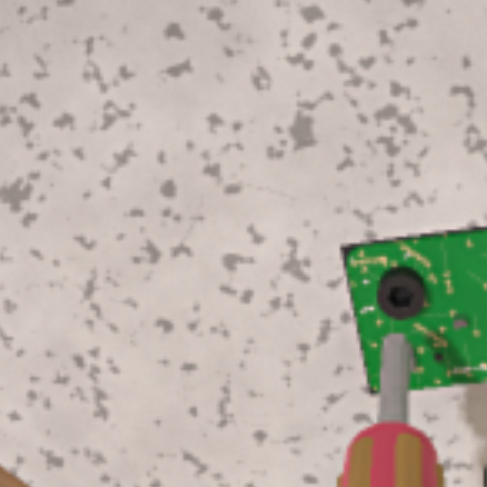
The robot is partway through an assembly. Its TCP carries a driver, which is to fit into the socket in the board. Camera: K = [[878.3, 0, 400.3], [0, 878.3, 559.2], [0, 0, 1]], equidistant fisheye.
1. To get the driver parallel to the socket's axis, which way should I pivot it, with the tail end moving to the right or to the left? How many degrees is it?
Left, 1 deg
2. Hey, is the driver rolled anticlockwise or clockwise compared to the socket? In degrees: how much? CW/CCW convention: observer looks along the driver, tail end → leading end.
Unclear from this view: somewhere between 22 deg clockwise and 14 deg anticlockwise. A closer look or another angle would help.
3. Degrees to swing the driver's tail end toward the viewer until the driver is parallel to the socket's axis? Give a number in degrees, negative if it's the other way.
-1
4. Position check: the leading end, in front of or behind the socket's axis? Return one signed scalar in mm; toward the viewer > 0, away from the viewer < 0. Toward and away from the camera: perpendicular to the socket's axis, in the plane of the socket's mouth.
-0.3
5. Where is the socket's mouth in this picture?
(400, 297)
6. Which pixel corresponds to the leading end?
(396, 343)
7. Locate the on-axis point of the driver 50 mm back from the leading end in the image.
(393, 413)
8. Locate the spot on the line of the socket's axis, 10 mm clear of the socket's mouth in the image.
(399, 307)
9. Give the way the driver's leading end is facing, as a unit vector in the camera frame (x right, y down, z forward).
[0.01, -0.61, 0.79]
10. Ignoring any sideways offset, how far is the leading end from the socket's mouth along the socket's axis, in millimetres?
Can't tell exactly at this size: probably 19 to 53 mm. A closer look would help.
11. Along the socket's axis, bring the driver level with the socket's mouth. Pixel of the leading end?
(400, 298)
